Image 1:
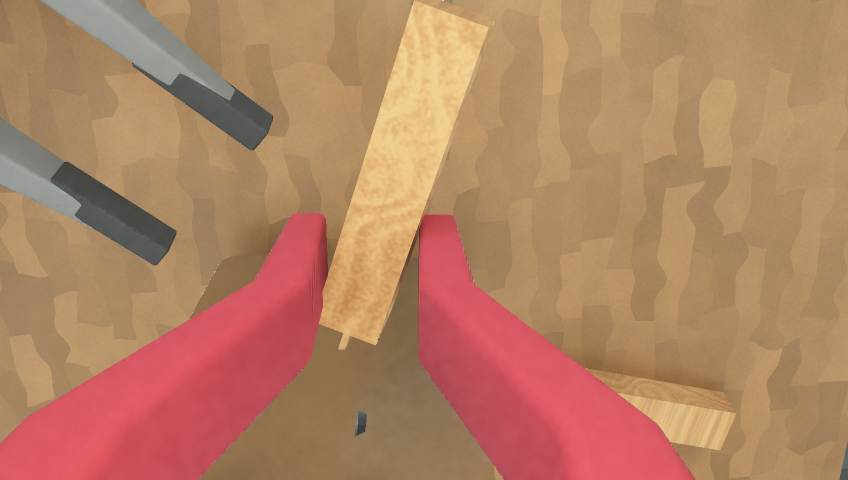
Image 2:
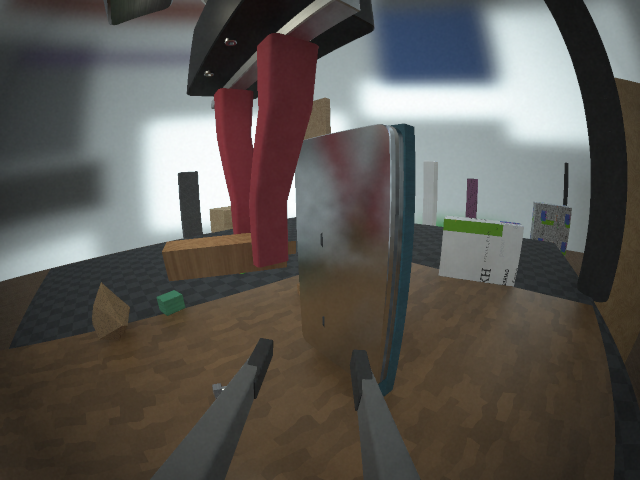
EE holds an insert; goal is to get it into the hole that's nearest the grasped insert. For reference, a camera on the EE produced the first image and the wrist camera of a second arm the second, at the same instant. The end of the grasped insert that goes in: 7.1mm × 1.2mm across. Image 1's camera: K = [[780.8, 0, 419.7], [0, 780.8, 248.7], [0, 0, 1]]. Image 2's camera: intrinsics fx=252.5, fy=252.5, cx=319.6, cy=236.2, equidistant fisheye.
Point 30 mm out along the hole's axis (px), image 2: [273, 249]
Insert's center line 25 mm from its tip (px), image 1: [384, 226]
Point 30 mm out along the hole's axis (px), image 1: [358, 289]
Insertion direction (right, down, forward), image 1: [-0.02, 0.91, 0.41]
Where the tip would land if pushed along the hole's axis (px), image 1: [347, 422]
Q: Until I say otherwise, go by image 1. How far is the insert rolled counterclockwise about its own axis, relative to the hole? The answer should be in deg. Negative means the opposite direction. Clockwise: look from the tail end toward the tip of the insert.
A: -10
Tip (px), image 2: [295, 246]
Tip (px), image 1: [345, 342]
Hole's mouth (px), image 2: [321, 239]
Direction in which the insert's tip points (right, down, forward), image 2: [0.94, -0.10, 0.34]
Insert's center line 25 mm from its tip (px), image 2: [246, 252]
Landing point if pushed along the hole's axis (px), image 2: [324, 240]
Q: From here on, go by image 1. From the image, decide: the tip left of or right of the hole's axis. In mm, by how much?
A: 3 mm left
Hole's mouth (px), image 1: [361, 422]
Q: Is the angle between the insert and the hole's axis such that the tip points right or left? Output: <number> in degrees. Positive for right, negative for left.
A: -17
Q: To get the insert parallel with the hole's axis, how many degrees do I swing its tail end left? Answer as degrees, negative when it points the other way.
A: 17
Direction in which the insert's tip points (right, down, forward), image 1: [-0.31, 0.87, 0.38]
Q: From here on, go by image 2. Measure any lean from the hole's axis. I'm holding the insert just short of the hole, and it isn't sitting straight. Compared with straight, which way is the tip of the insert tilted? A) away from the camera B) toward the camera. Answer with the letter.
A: B
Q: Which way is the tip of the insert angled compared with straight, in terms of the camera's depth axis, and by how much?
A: Toward the camera, 17°
